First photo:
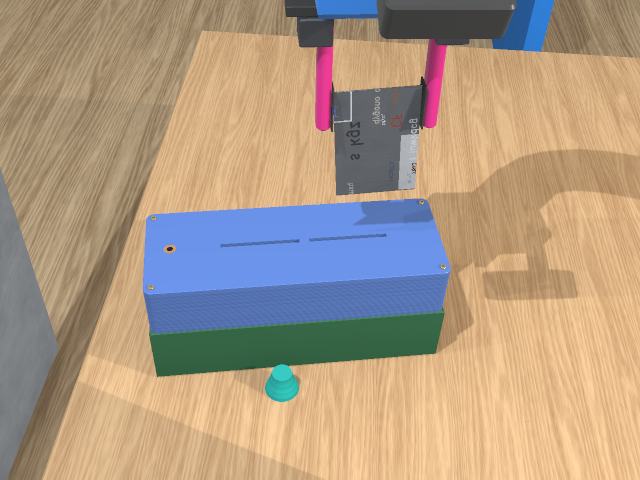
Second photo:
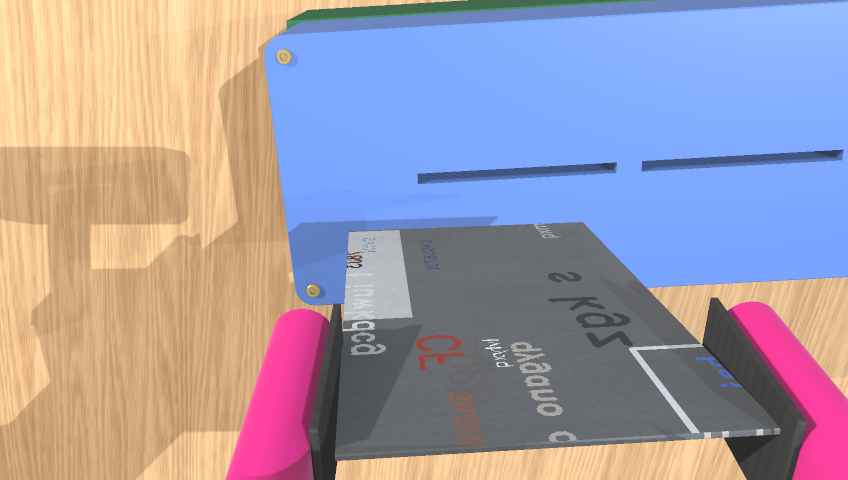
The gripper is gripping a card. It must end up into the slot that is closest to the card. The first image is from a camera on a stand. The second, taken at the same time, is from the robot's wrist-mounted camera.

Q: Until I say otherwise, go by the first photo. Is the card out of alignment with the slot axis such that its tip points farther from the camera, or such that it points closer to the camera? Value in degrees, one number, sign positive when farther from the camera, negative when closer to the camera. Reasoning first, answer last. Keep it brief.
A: If it were straight, the card would be seen about 50° from end-on
It's seen about 46° from end-on
Its tail end leans 50 - 46 = 4° closer to the camera, so its tip points farther from the camera
Answer: +4

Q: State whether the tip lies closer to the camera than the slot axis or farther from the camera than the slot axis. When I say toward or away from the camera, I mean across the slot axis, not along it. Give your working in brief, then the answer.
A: The first photo: tip at (375, 192), slot at (348, 237)
The second photo: tip at (467, 228), slot at (516, 173)
Let g be the gap along the axis, d the offset away from the first photo's camera, and s the offset to the right in the first photo
s ≈ 16.1 mm
In the first photo it looks 32.4 mm out along the axis: 0.72 g + 0.69 d - 0.01 s = 32.4
In the second photo it looks -15.4 mm across the axis (right is positive): -0.57 d - 0.82 s = -15.4
Solving: g = 41.5 mm, d = 3.9 mm
Answer: Farther

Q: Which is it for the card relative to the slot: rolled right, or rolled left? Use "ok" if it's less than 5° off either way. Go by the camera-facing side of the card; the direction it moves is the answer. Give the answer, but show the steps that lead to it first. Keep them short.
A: Across its tip, its midline runs from (338, 195) to (412, 189)
Matched to the slot, that would run from (338, 196) to (412, 187)
So it's rolled about 2° left
Answer: ok

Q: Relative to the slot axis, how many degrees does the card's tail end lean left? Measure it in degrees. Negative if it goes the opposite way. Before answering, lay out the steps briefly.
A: Tip at (375, 192)
50 mm back along its center line: (376, 135)
If it were straight, that would be at (381, 132)
The difference has a component of 5.0 px left
At about 1.57 px/mm, that's 5.0 / 1.57 = 3.2 mm
Its tail end leans asin(3.2 / 50) = 4° that way, so its tip points right
Answer: +4
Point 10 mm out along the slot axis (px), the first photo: (348, 227)
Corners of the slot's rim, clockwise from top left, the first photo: (309, 238), (386, 233), (386, 236), (309, 241)
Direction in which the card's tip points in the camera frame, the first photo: [0.04, 0.68, 0.73]
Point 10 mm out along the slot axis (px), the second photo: (521, 183)
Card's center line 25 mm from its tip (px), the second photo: (483, 266)
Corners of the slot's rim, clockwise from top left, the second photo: (417, 173), (616, 162), (616, 173), (417, 184)
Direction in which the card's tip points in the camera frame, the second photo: [-0.08, -0.31, 0.95]
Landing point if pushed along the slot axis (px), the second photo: (458, 176)
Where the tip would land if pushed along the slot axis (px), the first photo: (370, 236)

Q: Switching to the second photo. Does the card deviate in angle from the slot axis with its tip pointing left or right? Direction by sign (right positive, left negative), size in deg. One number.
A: -5
